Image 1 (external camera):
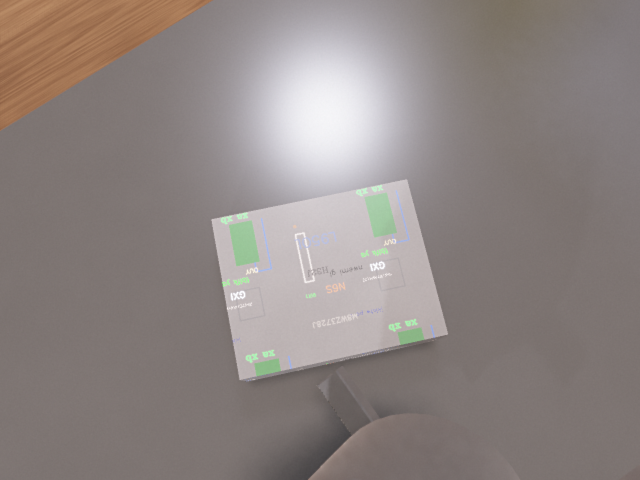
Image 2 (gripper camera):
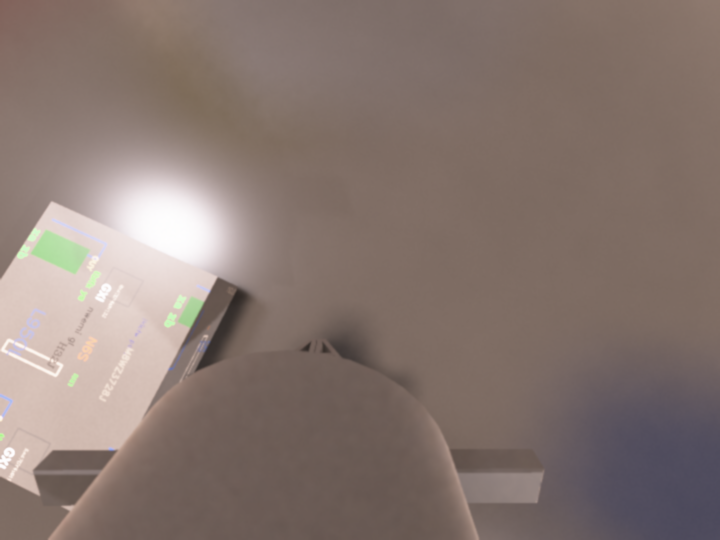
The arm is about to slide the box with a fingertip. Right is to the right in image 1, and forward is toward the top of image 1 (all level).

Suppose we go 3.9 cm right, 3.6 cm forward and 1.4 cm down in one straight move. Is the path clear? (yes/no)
yes
